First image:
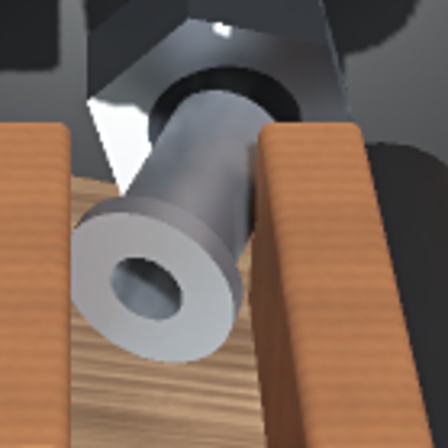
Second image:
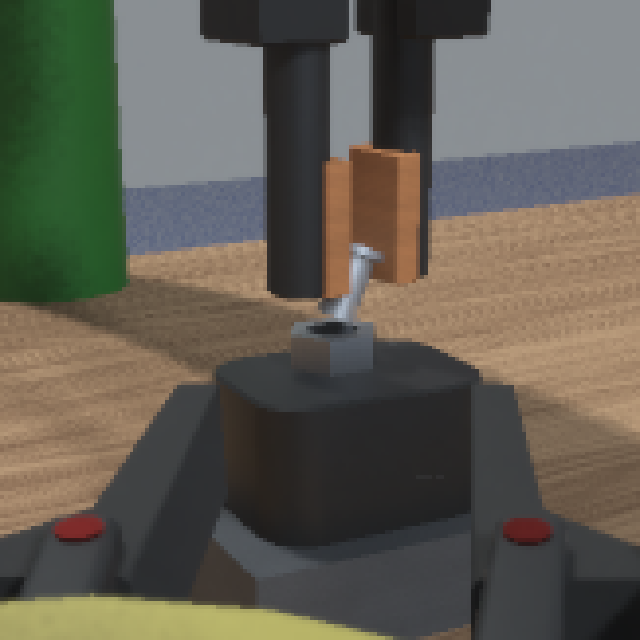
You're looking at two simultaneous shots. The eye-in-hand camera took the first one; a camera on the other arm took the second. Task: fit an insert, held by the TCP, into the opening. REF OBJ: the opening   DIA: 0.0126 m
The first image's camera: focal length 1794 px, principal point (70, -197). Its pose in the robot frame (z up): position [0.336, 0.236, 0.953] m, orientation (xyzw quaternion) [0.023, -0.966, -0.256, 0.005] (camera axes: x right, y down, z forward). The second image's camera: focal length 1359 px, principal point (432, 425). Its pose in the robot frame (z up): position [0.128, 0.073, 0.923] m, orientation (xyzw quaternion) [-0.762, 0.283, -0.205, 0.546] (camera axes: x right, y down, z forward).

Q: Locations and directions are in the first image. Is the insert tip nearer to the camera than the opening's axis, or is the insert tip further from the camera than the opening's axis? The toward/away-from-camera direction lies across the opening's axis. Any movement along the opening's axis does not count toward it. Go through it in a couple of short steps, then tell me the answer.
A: The first image: tip at (228, 142), opening at (224, 128)
The second image: tip at (335, 317), opening at (333, 328)
Let g be the gap along the axis, d the offset away from the first image's camera, and s the offset to the right in the first image
s ≈ 0.2 mm
In the first image it looks 1.1 mm out along the axis: 0.64 g + 0.76 d = 1.1
In the second image it looks 2.7 mm out along the axis: 0.97 g + 0.17 d - 0.18 s = 2.7
Solving: g = 3.0 mm, d = -1.1 mm
=> nearer

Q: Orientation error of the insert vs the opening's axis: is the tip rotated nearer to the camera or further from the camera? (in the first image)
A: further

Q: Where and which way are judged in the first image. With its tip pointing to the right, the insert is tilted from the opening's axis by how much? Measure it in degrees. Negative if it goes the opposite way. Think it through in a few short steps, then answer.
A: Tip at (228, 142)
10 mm back along its center line: (184, 219)
If it were straight, that would be at (238, 231)
The difference has a component of 51.9 px to the left
At about 13.44 px/mm, that's 51.9 / 13.44 = 3.9 mm
Its tail end leans asin(3.9 / 10) = 23° that way, so its tip points to the right
=> 23

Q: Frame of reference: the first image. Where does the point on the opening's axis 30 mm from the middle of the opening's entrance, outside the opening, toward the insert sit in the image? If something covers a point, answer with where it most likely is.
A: (257, 422)

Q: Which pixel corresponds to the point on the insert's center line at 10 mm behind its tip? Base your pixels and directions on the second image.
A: (348, 278)

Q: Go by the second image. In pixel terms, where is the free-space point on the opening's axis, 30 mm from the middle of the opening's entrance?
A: (330, 205)

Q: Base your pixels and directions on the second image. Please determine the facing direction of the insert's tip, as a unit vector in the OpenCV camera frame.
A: [-0.31, 0.95, 0.06]

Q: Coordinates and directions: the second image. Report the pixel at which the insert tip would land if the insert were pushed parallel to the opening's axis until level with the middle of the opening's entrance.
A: (335, 329)

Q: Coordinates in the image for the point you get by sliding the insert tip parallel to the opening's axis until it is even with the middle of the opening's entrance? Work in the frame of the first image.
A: (225, 118)

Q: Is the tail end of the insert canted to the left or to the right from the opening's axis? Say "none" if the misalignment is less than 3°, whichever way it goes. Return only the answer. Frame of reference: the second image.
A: right

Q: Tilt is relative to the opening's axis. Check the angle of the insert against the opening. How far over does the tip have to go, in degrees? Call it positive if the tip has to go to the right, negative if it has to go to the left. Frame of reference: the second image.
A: +19°

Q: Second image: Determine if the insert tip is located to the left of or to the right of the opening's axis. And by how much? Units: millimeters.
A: 0.6 mm right
